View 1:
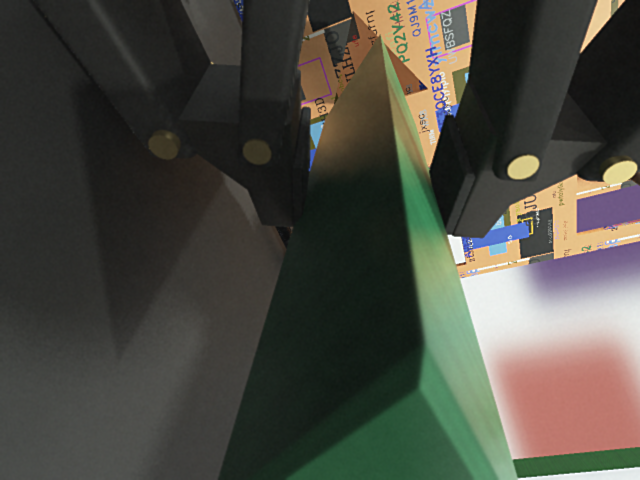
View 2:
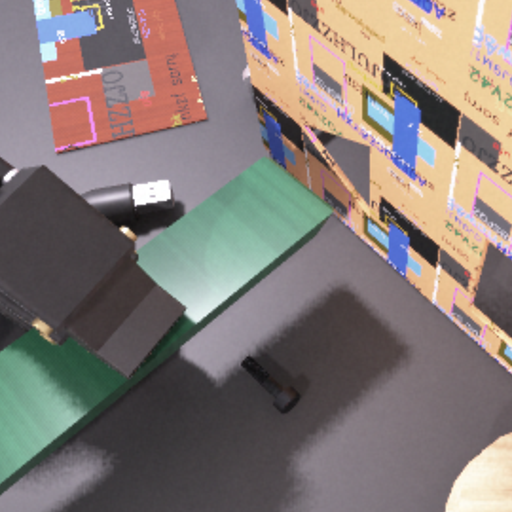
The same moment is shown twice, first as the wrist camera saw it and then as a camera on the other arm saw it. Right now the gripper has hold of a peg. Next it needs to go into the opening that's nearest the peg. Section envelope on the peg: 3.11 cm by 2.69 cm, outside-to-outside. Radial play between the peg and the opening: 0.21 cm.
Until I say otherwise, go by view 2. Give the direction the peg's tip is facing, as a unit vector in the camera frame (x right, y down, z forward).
[0.69, -0.60, 0.40]
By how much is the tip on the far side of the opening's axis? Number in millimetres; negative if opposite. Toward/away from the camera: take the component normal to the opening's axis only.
-0.8
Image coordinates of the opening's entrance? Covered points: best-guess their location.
[345, 163]
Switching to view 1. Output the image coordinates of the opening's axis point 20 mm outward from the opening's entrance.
[372, 89]
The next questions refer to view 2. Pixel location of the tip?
[307, 199]
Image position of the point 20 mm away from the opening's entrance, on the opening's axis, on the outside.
[295, 200]
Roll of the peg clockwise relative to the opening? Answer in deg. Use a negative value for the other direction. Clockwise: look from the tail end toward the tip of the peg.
22
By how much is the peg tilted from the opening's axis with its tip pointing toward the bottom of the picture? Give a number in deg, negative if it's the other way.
-1
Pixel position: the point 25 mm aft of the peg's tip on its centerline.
[240, 252]
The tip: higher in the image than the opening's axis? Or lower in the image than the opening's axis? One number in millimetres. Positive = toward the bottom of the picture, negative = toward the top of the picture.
1.8
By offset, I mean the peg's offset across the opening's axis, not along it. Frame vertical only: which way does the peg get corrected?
Toward the top
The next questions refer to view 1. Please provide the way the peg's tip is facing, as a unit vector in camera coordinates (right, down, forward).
[0.11, -0.57, 0.81]
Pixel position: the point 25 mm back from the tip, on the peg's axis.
[373, 116]
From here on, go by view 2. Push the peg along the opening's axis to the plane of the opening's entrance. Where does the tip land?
[349, 167]
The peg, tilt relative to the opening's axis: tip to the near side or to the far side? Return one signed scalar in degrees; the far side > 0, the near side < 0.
-2
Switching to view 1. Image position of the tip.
[373, 93]
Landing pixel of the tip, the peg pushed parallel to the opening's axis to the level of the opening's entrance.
[371, 81]
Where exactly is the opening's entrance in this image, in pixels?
[370, 76]
